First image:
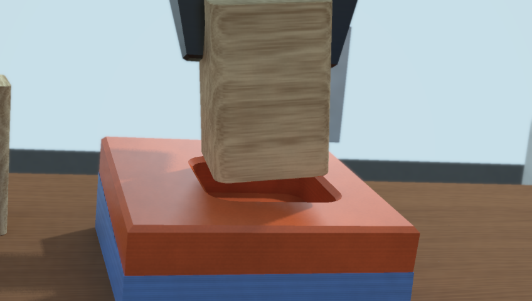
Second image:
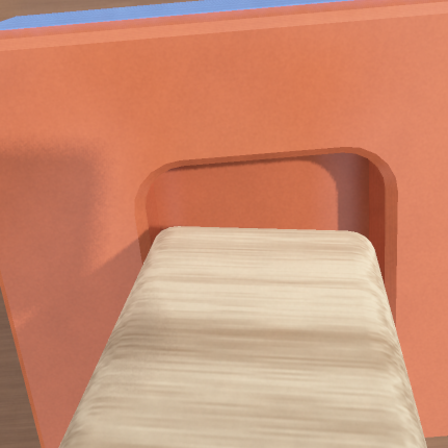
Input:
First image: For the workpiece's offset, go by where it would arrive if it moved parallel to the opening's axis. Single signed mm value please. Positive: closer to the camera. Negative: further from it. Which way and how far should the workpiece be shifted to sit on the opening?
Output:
-6.5
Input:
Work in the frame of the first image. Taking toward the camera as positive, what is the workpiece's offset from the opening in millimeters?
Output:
6.5 mm
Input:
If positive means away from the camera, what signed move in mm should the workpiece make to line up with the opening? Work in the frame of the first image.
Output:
+6.5 mm
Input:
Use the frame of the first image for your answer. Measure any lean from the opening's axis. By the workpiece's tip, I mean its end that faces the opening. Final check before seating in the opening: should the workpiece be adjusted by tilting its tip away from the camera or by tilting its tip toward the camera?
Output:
It should be adjusted by tilting its tip 2° toward the camera.
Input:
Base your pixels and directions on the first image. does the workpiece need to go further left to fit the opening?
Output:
no
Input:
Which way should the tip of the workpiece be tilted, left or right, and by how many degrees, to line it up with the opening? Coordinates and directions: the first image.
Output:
Left, 7 degrees
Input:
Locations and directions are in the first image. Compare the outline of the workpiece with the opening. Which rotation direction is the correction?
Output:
Counterclockwise
